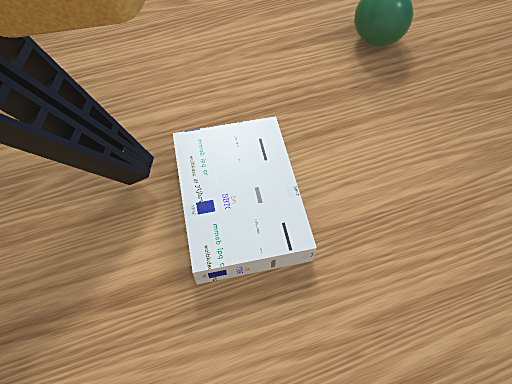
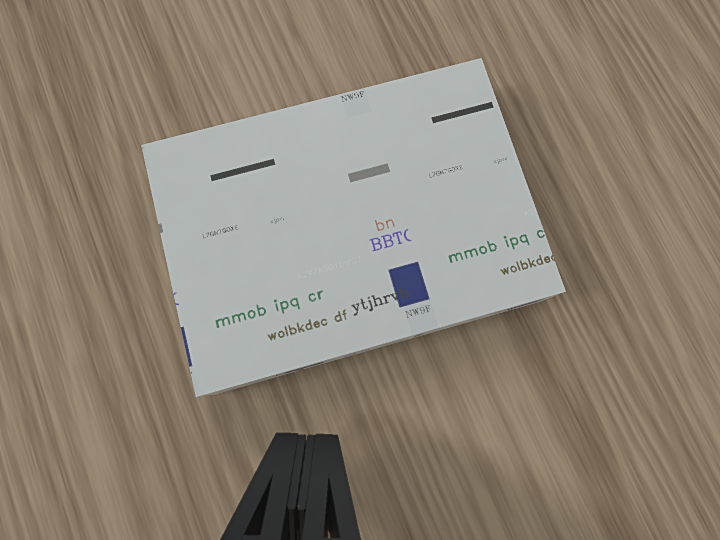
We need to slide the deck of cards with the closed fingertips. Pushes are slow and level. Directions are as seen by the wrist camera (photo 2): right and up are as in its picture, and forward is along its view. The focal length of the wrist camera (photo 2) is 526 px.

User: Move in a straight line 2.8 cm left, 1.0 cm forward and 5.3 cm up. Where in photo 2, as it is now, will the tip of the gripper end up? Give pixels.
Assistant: (189, 217)

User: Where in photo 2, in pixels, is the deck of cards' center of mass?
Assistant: (348, 226)

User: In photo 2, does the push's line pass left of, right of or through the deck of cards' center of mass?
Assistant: Left of it

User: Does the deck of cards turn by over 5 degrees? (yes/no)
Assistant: yes

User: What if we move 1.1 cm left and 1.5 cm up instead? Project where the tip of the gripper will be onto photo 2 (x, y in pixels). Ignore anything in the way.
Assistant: (257, 389)
